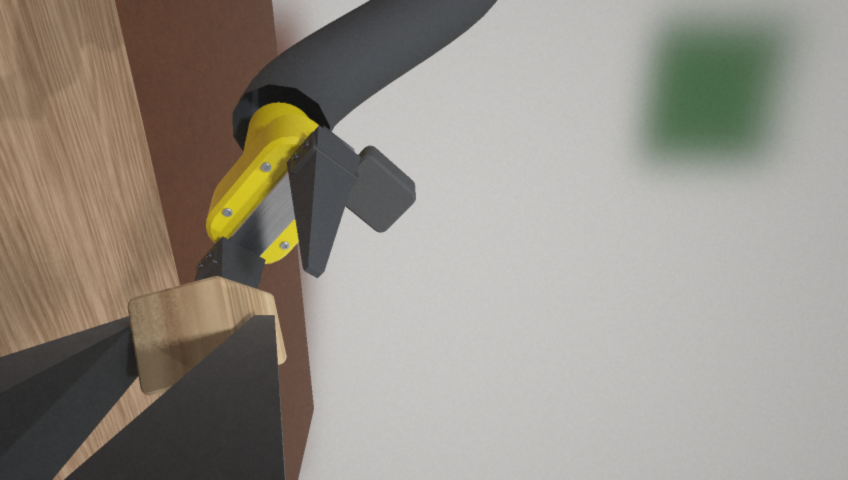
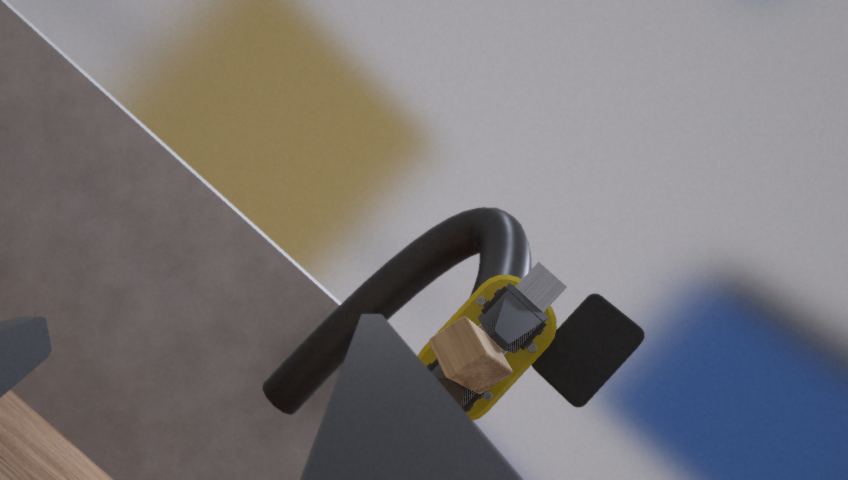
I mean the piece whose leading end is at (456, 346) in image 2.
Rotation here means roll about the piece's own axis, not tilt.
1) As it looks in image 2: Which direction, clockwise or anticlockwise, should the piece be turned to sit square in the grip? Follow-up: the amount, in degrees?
15° anticlockwise
